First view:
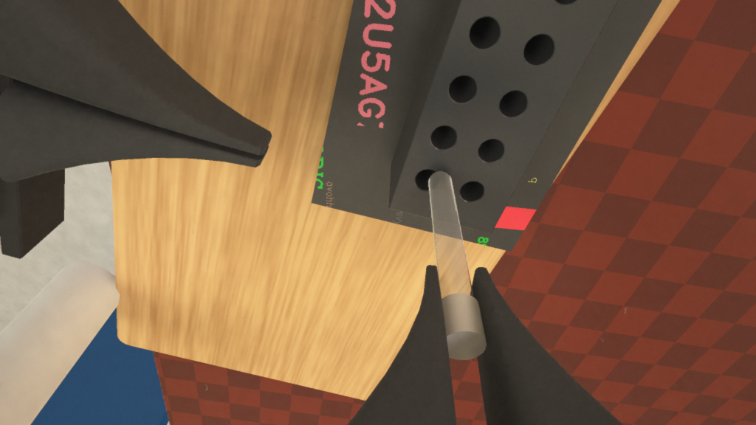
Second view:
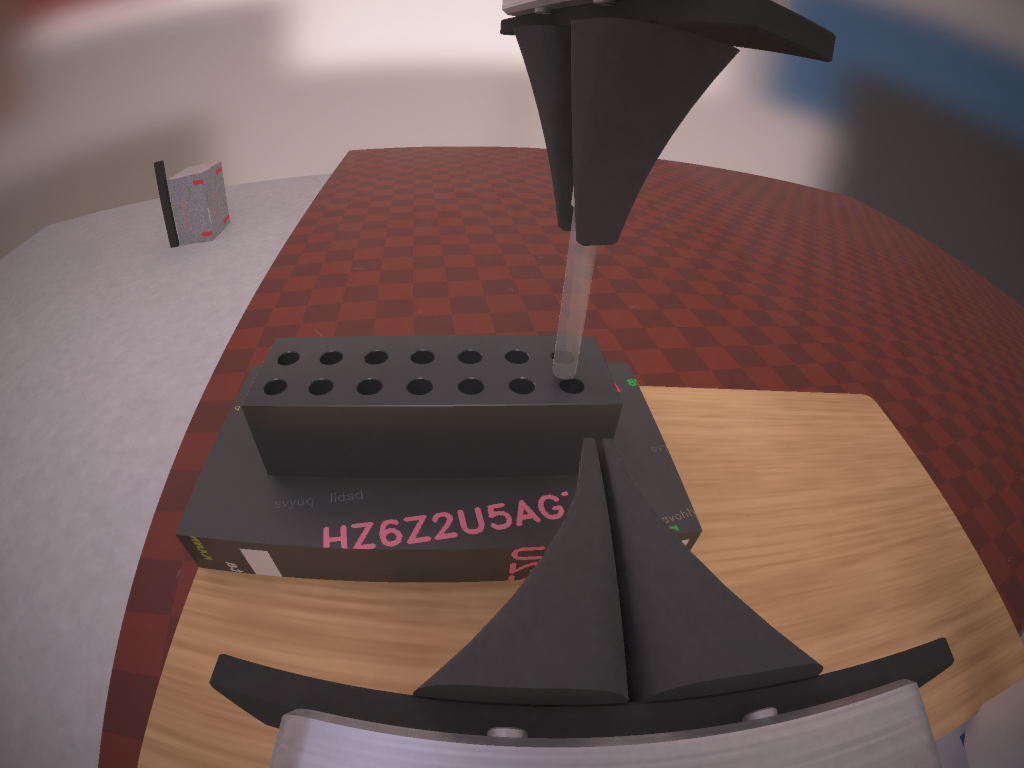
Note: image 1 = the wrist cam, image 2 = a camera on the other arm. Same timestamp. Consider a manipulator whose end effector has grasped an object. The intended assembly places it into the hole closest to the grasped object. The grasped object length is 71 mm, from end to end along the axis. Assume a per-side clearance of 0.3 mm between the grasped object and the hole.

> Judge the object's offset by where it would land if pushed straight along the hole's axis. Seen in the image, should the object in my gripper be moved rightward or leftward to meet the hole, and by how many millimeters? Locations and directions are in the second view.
Rightward, 3 mm
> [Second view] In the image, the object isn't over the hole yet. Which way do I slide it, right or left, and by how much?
Right, 3 mm
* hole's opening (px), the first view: (427, 180)
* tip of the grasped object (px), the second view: (563, 373)
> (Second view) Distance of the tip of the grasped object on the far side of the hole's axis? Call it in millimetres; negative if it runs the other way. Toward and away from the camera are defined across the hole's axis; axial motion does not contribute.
3
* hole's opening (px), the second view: (571, 385)
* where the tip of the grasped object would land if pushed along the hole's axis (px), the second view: (562, 378)
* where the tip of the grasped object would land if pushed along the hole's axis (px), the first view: (439, 177)
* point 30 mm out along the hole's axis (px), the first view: (432, 230)
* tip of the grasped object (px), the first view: (439, 180)
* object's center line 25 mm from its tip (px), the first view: (445, 222)
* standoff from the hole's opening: 2 mm
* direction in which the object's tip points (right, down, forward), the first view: [0.04, -0.58, 0.82]
